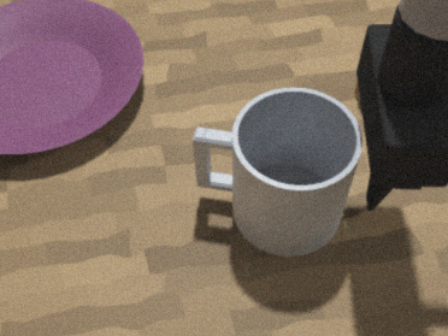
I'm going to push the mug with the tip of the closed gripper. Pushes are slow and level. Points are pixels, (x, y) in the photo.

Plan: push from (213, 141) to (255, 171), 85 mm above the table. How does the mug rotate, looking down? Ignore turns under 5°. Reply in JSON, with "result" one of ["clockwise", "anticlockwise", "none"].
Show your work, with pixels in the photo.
In the photo, it goes mostly right.
The center of mass is at (282, 179). Projected to the push's height, it's at (287, 141).
The push's line passes below the center of mass.
Pushing right, below the center of mass, turns it counterclockwise.
Answer: {"result": "anticlockwise"}
